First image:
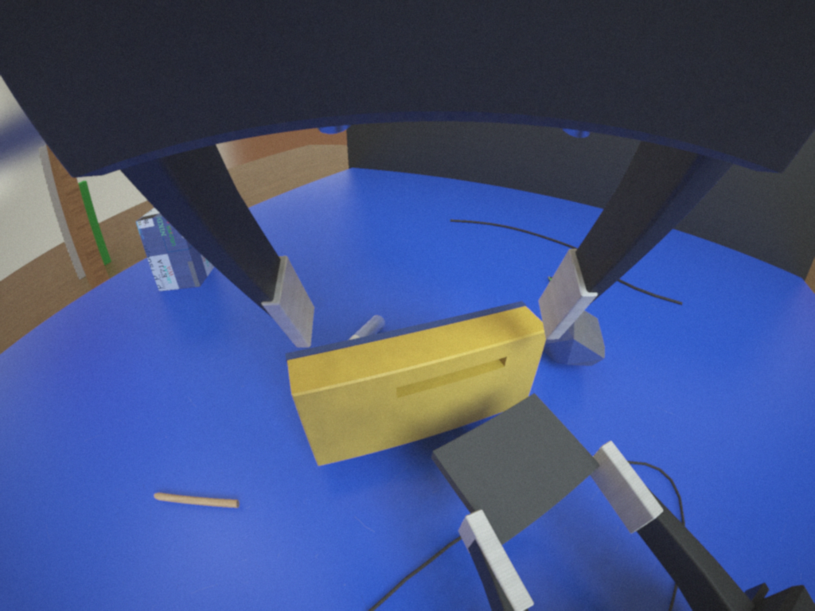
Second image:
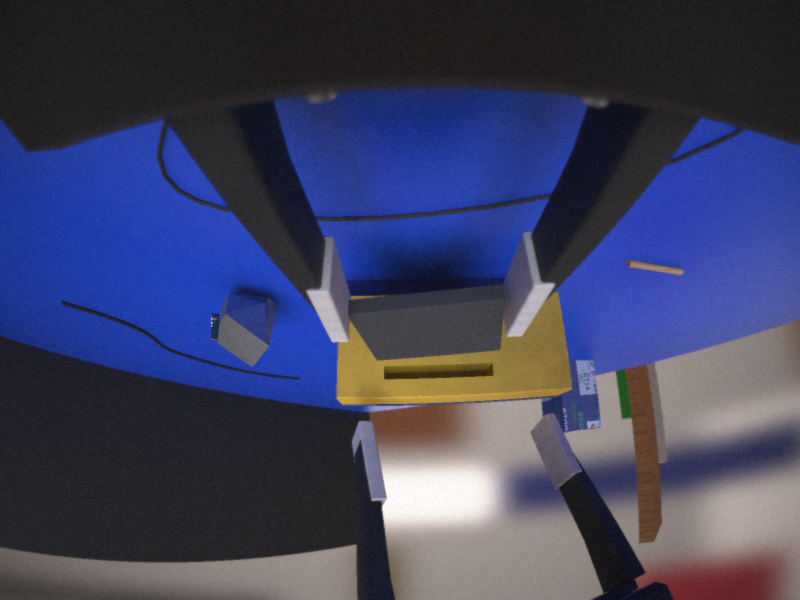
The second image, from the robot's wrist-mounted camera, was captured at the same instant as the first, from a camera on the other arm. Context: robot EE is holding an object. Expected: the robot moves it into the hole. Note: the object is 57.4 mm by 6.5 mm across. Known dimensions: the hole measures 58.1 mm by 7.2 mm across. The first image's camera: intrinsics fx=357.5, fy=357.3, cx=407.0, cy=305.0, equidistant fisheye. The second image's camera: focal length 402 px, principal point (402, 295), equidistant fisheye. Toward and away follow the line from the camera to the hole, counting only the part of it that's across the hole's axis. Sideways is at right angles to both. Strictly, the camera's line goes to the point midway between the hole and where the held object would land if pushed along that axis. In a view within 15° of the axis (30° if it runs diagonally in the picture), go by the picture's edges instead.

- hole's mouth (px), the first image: (454, 377)
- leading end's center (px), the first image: (486, 424)
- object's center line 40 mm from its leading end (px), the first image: (543, 493)
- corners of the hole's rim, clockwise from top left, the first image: (396, 387), (507, 356), (504, 366), (396, 398)
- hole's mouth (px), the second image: (439, 371)
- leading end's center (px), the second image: (437, 349)
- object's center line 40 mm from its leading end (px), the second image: (426, 308)
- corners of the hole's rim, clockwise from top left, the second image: (383, 365), (492, 362), (493, 375), (384, 379)
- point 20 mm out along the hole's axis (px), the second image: (443, 362)
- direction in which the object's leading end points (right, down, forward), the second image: [0.18, 0.50, 0.85]
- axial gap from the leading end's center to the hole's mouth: 28.1 mm
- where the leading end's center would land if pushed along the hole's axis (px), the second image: (433, 363)
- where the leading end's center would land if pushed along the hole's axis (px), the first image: (459, 381)

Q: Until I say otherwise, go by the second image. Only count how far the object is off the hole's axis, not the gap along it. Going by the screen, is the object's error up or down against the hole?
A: The error is up on the screen.

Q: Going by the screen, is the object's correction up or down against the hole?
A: The correction is down on the screen.

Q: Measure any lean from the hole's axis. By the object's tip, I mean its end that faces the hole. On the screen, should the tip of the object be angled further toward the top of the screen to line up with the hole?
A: Yes
